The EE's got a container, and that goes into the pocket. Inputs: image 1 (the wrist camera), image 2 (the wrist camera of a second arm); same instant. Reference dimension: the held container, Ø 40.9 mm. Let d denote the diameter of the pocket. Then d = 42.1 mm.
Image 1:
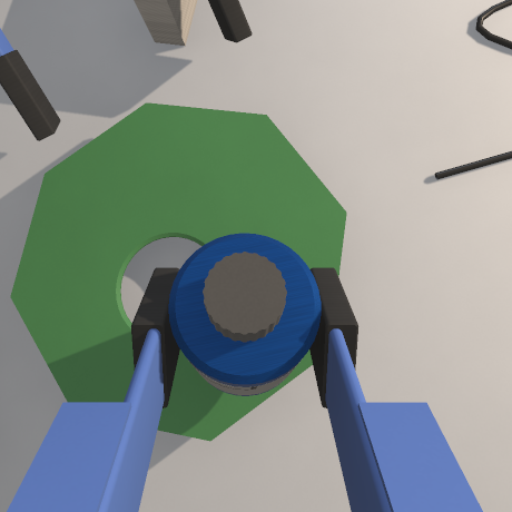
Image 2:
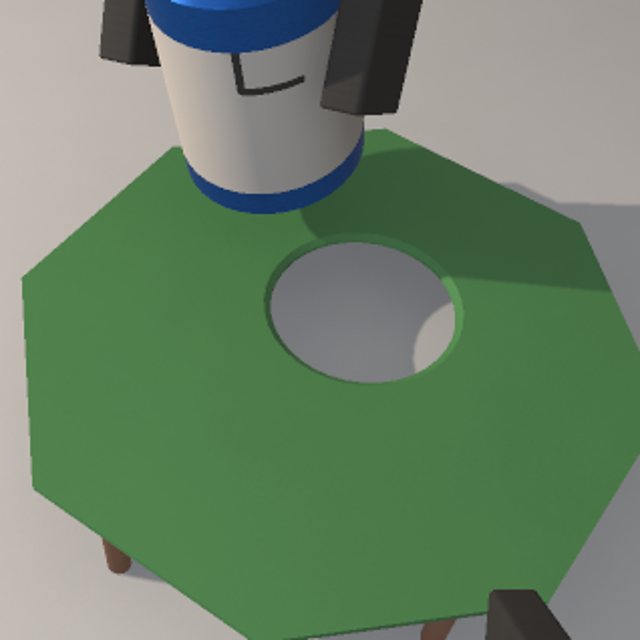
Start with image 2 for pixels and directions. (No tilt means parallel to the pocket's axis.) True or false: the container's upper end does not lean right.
true

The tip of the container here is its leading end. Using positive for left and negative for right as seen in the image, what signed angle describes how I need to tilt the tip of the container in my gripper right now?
9.1°

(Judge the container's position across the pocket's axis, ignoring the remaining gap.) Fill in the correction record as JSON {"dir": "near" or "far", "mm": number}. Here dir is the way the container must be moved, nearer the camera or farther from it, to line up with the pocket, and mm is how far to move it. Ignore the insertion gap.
{"dir": "near", "mm": 30}

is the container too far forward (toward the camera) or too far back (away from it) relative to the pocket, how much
too far back, 30 mm

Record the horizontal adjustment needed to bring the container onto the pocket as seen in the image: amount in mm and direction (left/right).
24 mm right

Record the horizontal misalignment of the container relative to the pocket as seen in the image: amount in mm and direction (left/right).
24 mm left

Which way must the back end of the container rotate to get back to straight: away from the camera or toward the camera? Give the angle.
Away from the camera, 4.8°

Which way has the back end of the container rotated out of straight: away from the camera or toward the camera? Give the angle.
Toward the camera, 4.8°

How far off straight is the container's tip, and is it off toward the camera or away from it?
4.8°, away from the camera
